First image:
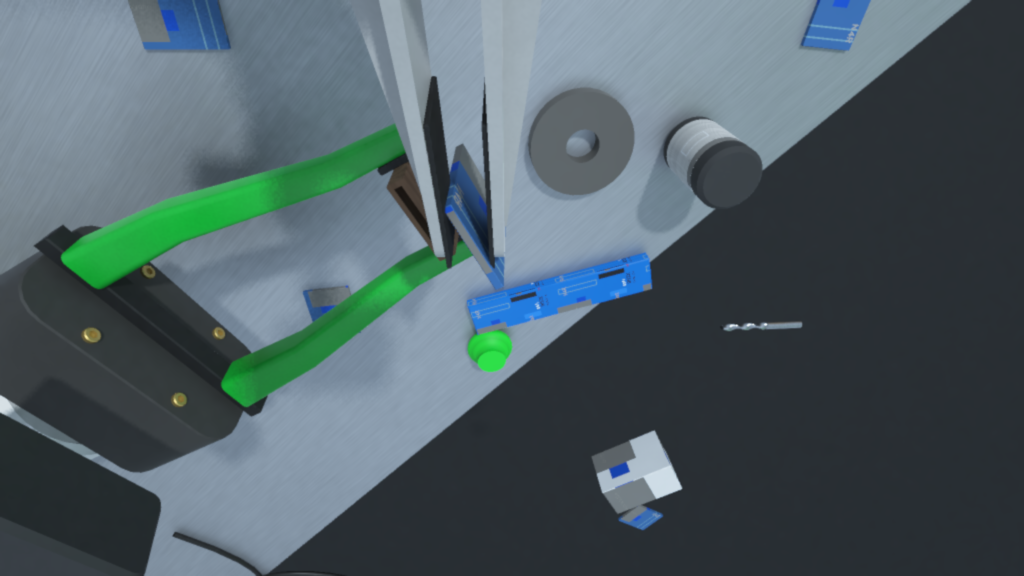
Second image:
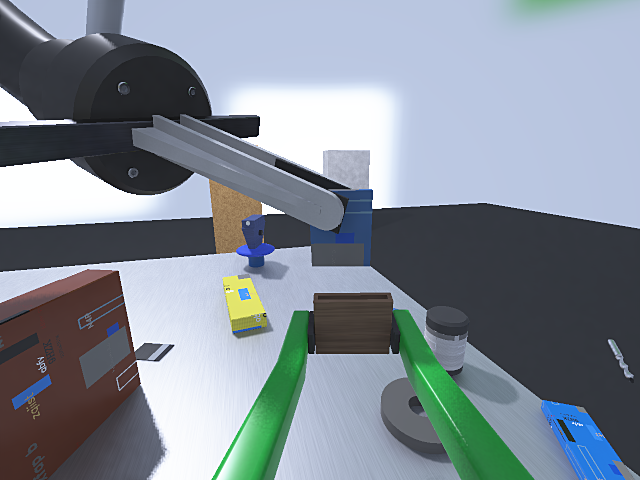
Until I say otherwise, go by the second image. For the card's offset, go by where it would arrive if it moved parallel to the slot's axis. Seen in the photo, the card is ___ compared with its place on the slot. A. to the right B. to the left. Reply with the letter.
B
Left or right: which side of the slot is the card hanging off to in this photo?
left
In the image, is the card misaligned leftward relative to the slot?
Yes
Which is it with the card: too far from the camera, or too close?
Too far from the camera, 21.1 mm.
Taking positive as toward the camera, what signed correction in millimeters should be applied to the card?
+21.1 mm
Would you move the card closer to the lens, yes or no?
Yes
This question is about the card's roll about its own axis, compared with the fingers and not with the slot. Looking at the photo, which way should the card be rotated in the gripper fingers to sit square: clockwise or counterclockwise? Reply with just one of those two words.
clockwise
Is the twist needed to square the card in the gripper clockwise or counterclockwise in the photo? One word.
clockwise
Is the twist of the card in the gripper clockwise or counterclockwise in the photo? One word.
counterclockwise
